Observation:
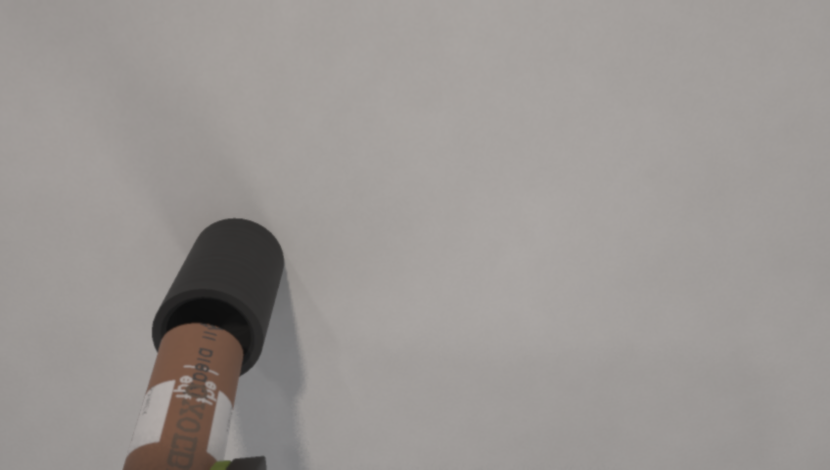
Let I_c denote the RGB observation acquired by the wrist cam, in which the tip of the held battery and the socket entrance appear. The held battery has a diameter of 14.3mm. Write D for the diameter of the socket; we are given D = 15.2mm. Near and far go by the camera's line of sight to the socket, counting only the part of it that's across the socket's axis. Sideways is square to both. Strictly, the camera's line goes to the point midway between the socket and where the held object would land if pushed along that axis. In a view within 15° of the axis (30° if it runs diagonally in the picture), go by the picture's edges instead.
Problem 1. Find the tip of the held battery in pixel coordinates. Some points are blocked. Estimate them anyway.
(202, 350)

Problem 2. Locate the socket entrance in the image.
(207, 337)

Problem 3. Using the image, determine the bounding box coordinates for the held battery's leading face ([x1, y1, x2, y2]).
[160, 321, 242, 377]

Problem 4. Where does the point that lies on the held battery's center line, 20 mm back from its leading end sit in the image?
(179, 446)

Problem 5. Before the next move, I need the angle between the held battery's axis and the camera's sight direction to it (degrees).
49°

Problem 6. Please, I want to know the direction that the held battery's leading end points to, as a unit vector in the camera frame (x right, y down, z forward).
[-0.05, -0.62, 0.78]

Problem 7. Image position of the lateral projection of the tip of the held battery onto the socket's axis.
(203, 348)

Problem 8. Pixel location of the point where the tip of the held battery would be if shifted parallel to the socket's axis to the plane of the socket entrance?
(206, 339)

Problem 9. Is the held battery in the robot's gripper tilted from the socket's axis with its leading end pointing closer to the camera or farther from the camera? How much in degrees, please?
Closer, 13°

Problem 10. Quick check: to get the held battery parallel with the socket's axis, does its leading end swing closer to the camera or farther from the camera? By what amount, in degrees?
Farther, 13°

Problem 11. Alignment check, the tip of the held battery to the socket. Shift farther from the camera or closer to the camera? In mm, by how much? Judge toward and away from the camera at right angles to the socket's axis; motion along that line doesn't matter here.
Closer, 0.4 mm

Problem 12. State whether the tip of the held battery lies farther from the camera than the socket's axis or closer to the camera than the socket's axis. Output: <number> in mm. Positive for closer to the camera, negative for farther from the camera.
-0.4

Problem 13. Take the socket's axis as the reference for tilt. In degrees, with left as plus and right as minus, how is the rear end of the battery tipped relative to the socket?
-6°
